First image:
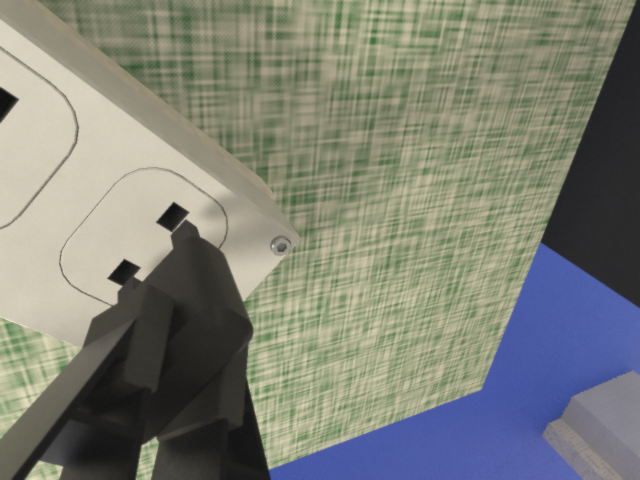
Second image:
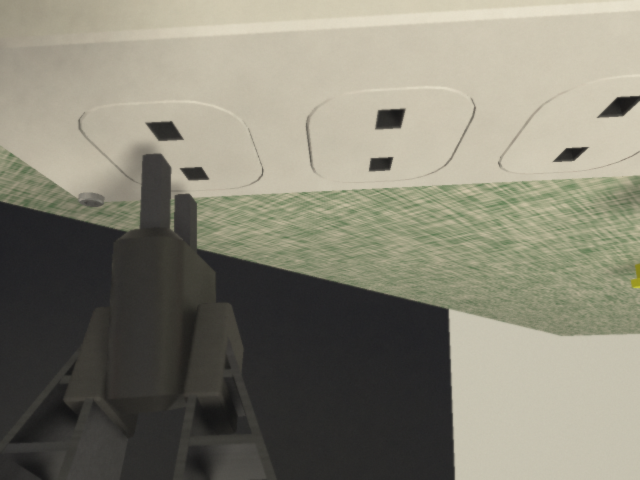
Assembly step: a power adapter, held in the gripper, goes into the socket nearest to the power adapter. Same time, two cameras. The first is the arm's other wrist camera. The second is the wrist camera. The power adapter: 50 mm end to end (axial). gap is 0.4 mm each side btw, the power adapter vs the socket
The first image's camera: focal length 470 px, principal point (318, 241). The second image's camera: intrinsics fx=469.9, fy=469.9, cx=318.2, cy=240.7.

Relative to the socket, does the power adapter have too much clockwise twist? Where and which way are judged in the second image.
Yes.
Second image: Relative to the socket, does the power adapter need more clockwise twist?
No.
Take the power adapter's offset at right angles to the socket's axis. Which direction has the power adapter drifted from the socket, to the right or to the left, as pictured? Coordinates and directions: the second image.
It has drifted to the left.
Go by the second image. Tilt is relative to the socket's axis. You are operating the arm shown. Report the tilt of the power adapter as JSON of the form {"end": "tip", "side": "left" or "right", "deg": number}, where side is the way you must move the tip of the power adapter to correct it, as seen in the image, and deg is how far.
{"end": "tip", "side": "right", "deg": 2}
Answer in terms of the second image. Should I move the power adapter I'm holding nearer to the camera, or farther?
I should move it nearer.
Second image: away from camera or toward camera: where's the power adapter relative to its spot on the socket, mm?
away from camera, 1.0 mm
